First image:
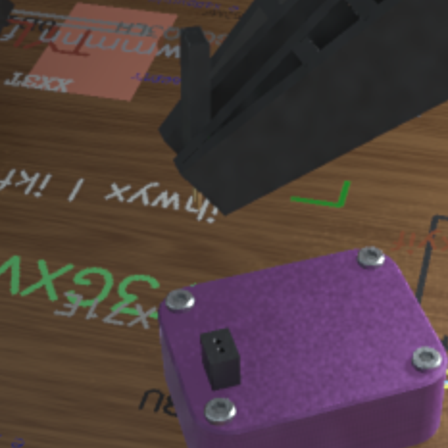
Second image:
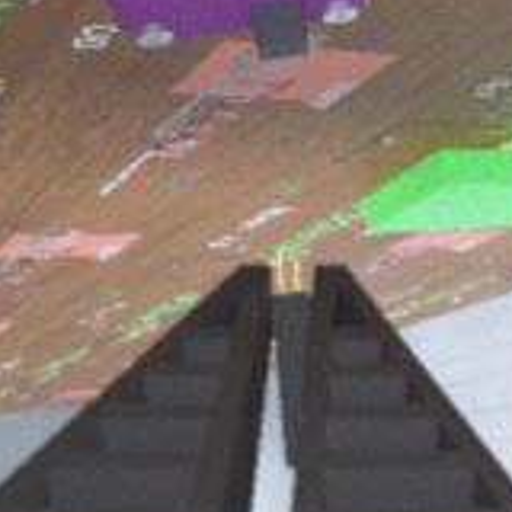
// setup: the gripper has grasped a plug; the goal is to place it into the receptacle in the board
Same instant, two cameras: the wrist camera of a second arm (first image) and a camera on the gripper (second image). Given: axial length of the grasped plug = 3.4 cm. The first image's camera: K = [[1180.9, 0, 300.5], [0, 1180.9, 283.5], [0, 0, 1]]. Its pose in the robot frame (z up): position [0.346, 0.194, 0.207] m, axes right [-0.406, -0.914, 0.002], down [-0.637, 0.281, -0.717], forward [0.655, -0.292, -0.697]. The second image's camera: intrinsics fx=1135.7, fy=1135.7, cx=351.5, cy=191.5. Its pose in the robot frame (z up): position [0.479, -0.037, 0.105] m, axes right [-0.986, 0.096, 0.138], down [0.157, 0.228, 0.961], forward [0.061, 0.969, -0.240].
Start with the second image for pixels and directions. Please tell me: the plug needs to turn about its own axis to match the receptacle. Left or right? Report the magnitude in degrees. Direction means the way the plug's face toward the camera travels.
Can't tell exactly from this view: somewhere between 24° left and 10° right. I'd look again from closer, or from another side.
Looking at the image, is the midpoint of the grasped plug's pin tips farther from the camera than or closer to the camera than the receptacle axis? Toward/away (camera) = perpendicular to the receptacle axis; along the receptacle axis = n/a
farther
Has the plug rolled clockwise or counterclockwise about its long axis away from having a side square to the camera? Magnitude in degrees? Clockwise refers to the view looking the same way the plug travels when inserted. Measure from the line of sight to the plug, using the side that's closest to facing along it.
Hard to tell from this view: probably between 9° clockwise and 59° counterclockwise. I'd look again from closer, or from another side.
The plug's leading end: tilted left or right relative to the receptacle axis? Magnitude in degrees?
right, 2°
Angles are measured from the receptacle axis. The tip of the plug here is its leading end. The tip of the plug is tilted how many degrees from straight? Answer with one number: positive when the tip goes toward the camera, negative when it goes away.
-3°
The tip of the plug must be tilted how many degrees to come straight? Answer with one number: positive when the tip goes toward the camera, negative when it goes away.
+3°
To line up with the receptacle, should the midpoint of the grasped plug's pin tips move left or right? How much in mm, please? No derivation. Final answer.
right, 4 mm
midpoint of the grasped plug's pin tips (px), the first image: x=196, y=204
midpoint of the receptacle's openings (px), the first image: x=219, y=345
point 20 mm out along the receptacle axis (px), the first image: x=214, y=273
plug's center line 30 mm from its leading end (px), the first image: x=194, y=59
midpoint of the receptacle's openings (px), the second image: x=283, y=51
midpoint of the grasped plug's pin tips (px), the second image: x=286, y=252
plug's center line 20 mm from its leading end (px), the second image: x=297, y=373
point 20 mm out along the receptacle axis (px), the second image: x=298, y=164
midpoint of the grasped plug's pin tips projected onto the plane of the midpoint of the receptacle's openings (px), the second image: x=261, y=57
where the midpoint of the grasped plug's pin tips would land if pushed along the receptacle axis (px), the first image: x=206, y=333
